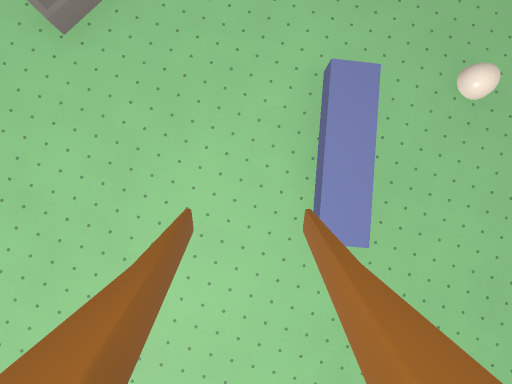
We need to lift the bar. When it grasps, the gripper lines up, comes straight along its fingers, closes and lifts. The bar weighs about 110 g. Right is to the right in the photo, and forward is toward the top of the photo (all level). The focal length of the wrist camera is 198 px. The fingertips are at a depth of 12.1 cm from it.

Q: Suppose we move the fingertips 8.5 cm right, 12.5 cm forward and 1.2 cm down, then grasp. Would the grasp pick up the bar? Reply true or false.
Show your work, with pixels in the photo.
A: Open fingertips: (320, 40) and (414, 43)
Their height above the table: 4.5 cm
Way in: clear.
Between the pads: nothing. They close 2.7 cm short of it.
Answer: false

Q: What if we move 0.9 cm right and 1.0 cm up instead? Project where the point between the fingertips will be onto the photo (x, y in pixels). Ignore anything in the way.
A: (264, 221)

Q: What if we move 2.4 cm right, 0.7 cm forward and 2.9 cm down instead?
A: (279, 206)
